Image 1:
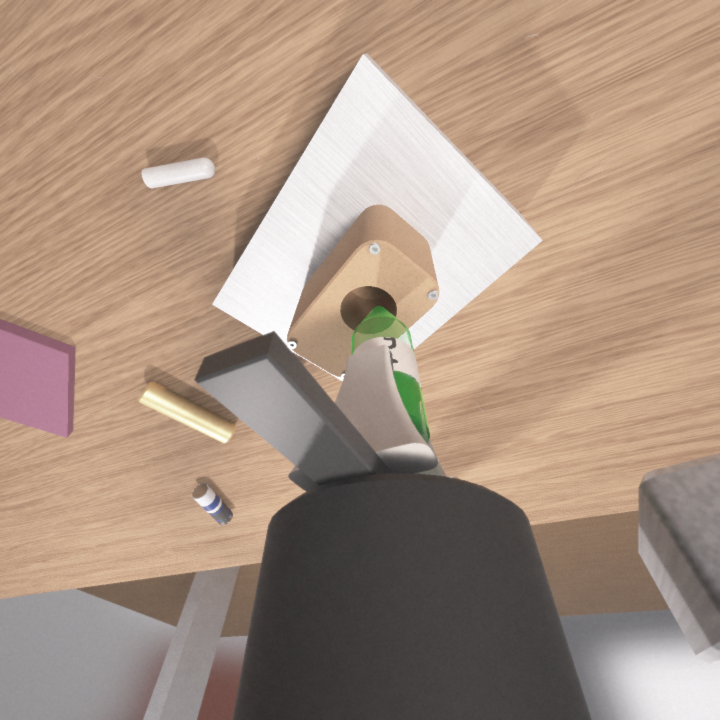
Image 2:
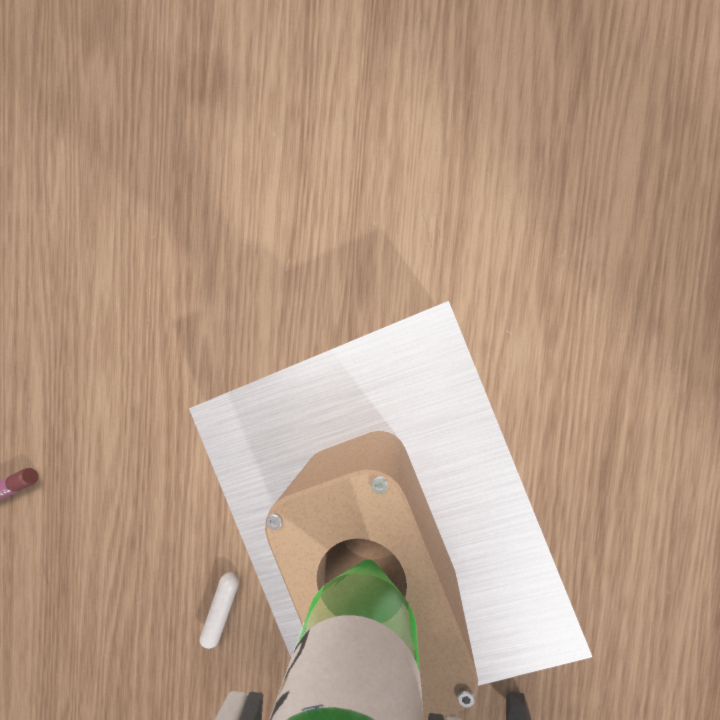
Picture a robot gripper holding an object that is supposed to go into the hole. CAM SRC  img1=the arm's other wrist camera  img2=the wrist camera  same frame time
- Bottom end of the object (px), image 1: [378, 311]
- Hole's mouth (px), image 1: [368, 311]
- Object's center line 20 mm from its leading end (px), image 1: [381, 337]
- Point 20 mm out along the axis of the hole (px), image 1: [366, 336]
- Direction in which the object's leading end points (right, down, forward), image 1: [-0.01, -0.65, 0.76]
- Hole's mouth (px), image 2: [360, 582]
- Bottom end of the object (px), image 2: [368, 570]
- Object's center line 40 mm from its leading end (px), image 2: [351, 699]
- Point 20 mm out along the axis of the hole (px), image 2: [350, 638]
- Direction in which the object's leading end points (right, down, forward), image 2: [0.10, -0.01, 0.99]
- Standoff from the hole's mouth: 0 mm
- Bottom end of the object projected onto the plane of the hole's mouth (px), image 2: [368, 569]
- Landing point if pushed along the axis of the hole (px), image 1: [378, 311]
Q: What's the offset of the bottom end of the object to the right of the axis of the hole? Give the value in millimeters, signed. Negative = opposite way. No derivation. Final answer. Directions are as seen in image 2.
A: +2
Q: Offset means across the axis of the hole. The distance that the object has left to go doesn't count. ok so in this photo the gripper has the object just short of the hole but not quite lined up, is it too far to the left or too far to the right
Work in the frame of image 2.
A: too far to the right
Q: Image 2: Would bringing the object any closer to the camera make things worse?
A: Yes
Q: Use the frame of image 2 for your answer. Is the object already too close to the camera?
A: Yes
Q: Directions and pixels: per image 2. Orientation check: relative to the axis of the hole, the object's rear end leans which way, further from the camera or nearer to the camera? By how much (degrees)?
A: Nearer, 3.3°
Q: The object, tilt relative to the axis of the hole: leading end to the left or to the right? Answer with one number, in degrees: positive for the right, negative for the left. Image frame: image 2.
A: -0.9
